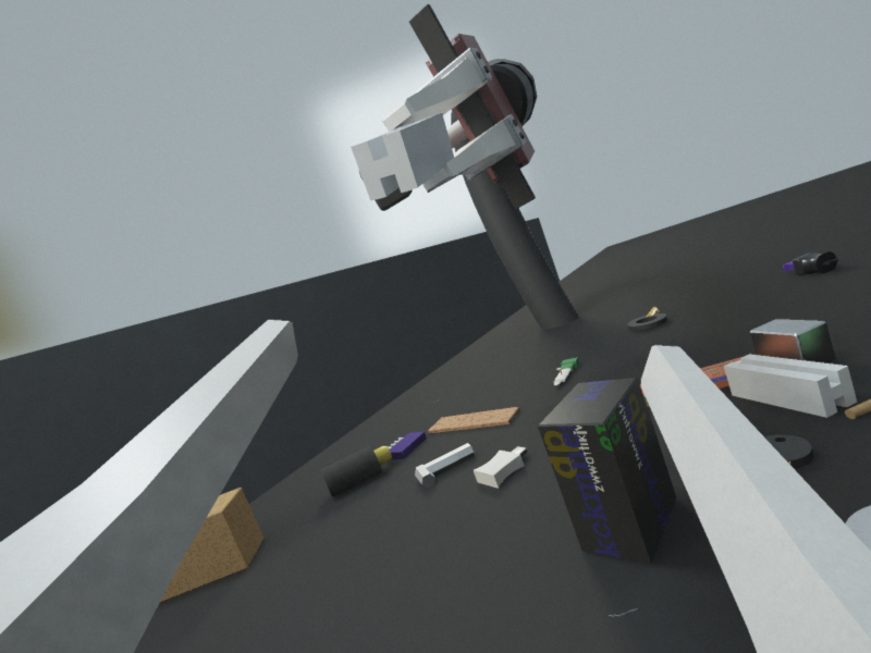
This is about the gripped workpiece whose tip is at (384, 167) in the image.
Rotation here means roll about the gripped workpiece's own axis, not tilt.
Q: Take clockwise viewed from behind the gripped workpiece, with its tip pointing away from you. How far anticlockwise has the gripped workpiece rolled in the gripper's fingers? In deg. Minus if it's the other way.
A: 17
